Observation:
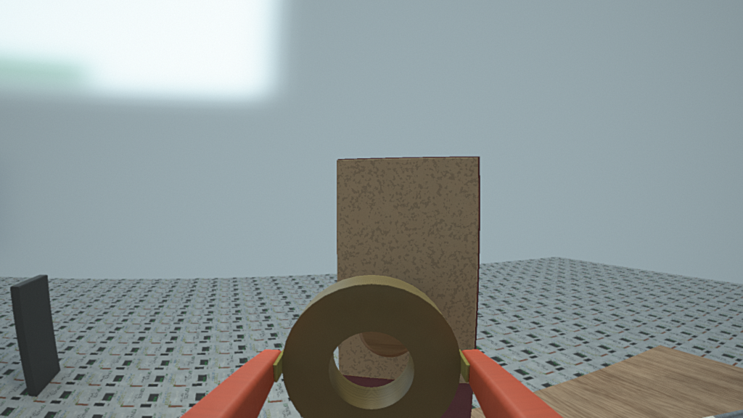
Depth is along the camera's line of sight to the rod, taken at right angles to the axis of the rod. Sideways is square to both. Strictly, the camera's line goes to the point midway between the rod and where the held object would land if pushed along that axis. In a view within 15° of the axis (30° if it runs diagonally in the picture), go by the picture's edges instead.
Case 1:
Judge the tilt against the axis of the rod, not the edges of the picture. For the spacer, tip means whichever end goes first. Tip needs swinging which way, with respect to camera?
Toward the camera.

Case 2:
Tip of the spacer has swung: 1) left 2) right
1

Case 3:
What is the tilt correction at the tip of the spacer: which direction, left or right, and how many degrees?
Right, 11°
